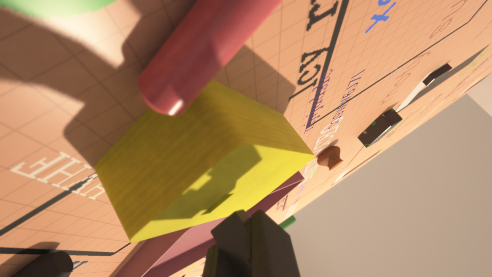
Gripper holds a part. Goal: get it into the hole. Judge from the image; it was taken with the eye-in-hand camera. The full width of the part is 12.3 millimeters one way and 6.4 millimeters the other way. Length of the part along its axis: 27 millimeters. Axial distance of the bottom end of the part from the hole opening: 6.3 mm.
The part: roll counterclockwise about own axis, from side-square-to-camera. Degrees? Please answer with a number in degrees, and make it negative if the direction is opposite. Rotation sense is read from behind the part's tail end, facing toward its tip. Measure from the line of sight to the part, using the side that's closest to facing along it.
28
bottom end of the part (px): (226, 219)
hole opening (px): (217, 204)
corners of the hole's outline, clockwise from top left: (199, 215), (225, 194), (234, 193), (209, 213)
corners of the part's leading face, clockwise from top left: (211, 230), (234, 211), (241, 209), (219, 227)
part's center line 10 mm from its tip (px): (242, 244)
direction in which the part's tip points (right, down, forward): [-0.55, -0.77, 0.33]
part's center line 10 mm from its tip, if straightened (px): (242, 244)
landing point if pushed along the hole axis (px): (217, 204)
